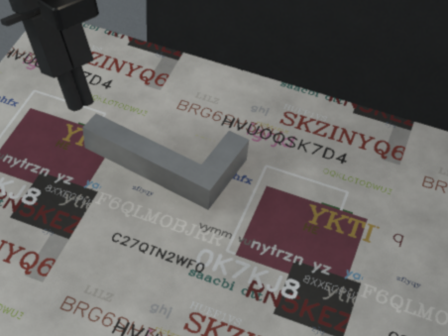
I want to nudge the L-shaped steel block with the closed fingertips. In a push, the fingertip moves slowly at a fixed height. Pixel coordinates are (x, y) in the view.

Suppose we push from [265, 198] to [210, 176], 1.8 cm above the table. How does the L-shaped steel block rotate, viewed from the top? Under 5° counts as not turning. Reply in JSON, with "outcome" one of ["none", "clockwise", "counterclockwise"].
{"outcome": "none"}
